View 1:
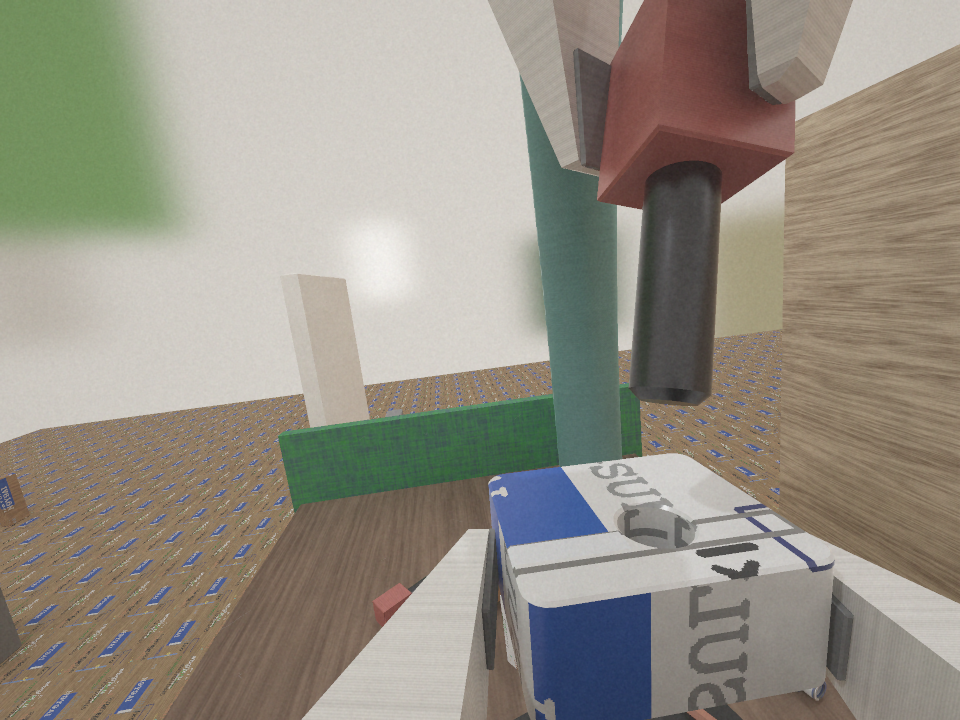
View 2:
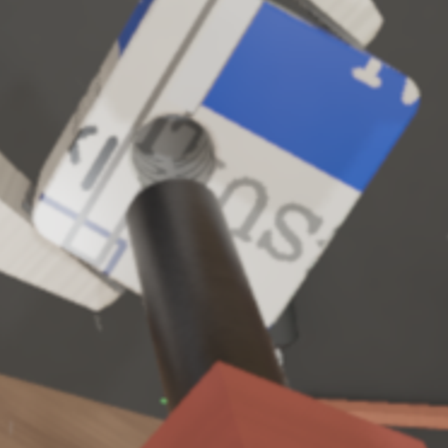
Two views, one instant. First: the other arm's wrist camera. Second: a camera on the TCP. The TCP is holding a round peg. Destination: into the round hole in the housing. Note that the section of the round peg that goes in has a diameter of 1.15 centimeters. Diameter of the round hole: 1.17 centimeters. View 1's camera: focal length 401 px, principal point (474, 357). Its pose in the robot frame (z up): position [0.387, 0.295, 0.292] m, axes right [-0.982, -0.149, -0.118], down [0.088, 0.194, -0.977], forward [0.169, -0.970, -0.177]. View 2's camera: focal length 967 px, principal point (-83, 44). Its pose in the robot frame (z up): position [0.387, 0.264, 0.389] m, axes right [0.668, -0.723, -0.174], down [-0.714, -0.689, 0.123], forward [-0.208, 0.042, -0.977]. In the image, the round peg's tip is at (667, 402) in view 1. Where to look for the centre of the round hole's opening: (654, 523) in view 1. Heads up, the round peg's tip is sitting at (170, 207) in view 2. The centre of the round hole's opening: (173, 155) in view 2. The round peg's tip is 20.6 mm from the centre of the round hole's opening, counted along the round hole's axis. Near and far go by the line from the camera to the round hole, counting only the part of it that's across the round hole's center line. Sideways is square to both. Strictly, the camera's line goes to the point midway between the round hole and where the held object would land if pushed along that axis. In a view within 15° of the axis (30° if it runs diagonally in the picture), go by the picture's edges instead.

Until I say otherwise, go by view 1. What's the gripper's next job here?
Tilt the round peg's rear end 3.5° to the left and 21.2° nearer to the camera, pivoting on its leading end. Move the round peg 2 mm to the left. Then push it straight in.

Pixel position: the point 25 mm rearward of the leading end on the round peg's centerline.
(677, 247)

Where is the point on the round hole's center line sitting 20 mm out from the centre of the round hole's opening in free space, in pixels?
(654, 405)

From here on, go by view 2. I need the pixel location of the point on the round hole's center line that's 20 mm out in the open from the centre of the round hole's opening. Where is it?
(184, 199)

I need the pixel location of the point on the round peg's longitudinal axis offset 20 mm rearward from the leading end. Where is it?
(207, 331)

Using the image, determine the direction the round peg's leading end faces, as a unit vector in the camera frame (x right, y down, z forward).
[0.04, -0.49, 0.87]

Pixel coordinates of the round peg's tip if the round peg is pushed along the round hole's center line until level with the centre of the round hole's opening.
(161, 161)

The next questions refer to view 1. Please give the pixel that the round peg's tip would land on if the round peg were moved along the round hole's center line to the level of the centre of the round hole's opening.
(667, 525)
